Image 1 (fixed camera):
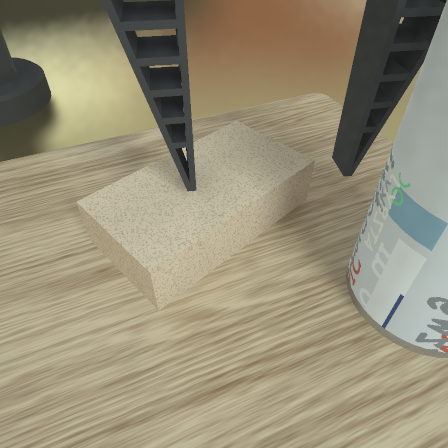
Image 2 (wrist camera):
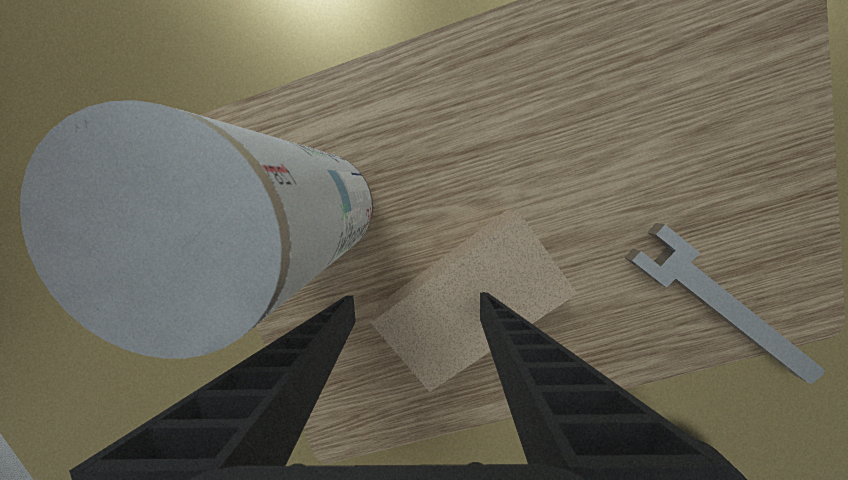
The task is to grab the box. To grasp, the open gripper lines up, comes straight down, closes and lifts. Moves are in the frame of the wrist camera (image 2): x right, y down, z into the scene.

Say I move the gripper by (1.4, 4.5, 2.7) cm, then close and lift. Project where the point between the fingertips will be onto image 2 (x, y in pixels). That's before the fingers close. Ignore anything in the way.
(437, 363)

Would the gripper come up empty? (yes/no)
yes

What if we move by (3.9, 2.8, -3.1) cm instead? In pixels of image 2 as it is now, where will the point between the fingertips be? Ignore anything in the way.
(495, 379)

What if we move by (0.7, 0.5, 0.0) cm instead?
(428, 316)

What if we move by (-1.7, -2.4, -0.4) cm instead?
(386, 267)

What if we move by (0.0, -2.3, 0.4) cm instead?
(417, 266)

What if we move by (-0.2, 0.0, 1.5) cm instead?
(414, 302)

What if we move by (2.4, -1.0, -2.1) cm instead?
(462, 296)
